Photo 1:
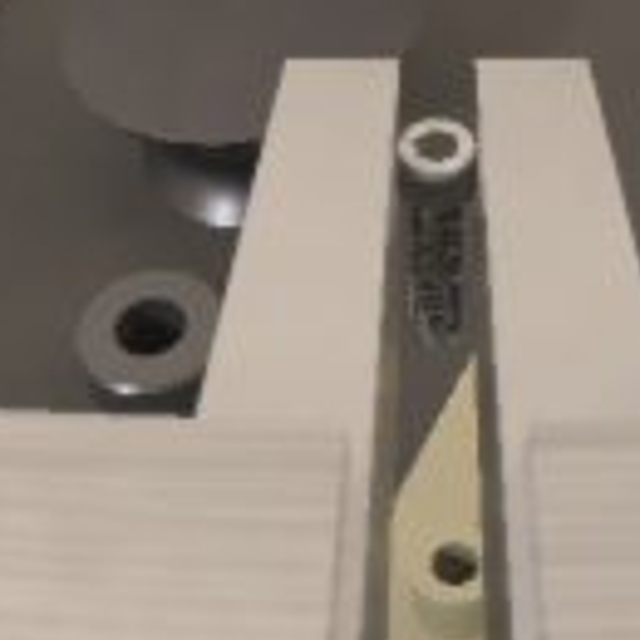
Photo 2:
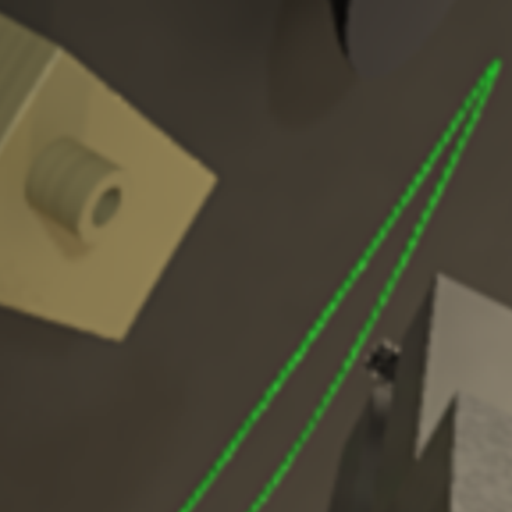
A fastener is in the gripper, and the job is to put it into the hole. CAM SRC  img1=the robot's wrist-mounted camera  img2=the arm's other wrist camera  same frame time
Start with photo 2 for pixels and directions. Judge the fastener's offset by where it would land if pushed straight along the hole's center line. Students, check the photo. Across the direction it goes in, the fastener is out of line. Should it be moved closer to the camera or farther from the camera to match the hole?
Closer
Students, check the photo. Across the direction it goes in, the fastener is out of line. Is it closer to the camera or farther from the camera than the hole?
Farther
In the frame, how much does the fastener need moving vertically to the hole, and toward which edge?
1.4 mm, toward the bottom edge
